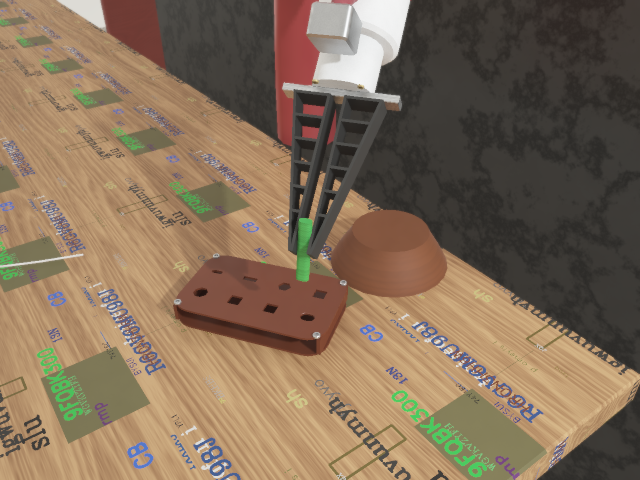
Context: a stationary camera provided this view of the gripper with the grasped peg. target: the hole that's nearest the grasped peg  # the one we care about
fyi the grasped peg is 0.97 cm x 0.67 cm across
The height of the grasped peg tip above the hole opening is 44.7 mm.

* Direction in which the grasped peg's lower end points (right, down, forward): [-0.06, 0.85, 0.53]
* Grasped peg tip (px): [302, 278]
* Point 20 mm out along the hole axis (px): [306, 297]
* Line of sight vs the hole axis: 48°
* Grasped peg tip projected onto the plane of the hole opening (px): [303, 324]
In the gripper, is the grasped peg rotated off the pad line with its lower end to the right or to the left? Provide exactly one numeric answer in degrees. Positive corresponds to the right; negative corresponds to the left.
-3
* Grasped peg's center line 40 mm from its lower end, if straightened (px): [300, 232]
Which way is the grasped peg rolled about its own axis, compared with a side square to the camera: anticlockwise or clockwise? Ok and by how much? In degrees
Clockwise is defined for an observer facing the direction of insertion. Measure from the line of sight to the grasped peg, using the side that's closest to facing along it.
Hard to tell from this view: probably between 33° clockwise and 4° clockwise. I'd look again from closer, or from another side.
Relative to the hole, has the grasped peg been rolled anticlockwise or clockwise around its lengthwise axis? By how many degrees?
Can't tell exactly from this view: somewhere between 18° clockwise and 10° anticlockwise. A closer look or another angle would help.
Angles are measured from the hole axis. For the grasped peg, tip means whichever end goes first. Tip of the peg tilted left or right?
Left
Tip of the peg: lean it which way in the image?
Right
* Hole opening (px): [307, 316]
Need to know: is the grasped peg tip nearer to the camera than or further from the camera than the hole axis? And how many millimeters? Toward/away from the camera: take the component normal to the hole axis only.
Nearer, 8.4 mm
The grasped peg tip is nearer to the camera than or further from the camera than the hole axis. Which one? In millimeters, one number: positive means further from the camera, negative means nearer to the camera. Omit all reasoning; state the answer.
-8.4
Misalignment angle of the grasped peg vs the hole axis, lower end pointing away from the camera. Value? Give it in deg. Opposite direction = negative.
-2
